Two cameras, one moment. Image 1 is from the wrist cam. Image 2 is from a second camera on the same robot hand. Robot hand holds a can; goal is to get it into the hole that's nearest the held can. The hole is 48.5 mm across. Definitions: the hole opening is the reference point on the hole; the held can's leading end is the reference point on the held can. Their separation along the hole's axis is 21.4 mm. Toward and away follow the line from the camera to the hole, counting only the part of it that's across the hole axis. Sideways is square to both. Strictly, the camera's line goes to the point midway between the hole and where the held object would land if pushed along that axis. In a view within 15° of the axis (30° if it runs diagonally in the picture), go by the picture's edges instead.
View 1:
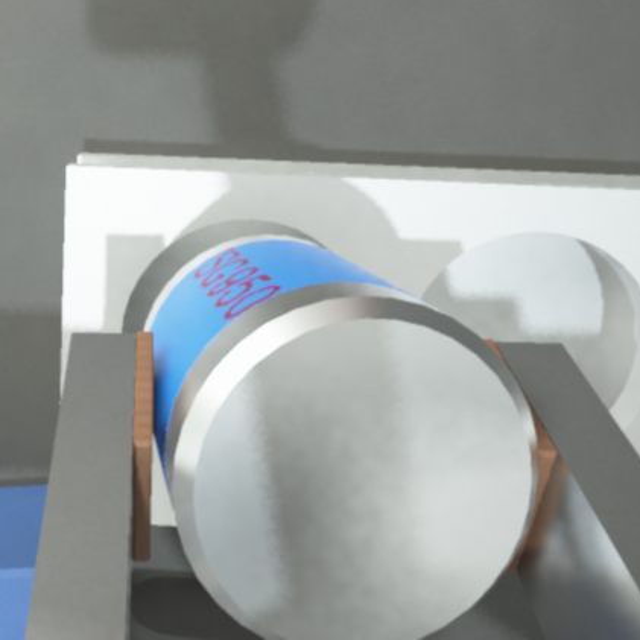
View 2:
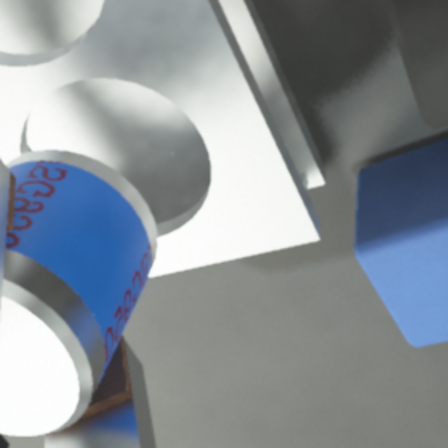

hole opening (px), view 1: (245, 342)
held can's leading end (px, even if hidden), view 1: (262, 356)
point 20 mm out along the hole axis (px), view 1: (258, 380)
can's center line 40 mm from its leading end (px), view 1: (342, 459)
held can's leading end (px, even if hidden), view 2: (72, 223)
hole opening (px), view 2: (112, 165)
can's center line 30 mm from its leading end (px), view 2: (21, 305)
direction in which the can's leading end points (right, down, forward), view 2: [0.37, -0.55, 0.74]
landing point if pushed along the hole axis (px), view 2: (96, 170)
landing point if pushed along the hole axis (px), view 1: (247, 318)
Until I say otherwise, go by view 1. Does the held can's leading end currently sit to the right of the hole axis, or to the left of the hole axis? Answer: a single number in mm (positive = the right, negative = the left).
2.0
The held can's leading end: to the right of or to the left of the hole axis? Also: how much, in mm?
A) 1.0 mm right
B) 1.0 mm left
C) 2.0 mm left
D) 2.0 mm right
D
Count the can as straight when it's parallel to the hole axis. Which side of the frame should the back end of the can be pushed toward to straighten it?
Left
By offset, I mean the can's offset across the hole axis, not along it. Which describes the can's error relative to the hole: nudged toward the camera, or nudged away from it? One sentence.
It's nudged toward the camera.
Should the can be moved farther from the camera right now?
Yes
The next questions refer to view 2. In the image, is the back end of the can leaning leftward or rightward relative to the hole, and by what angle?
Leftward, 6°
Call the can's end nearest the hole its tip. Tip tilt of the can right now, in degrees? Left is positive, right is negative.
-6°
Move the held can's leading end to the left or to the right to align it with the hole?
right
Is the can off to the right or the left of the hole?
It's off to the left.
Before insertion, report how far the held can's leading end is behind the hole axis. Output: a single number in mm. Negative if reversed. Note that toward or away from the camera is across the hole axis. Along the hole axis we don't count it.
3.3
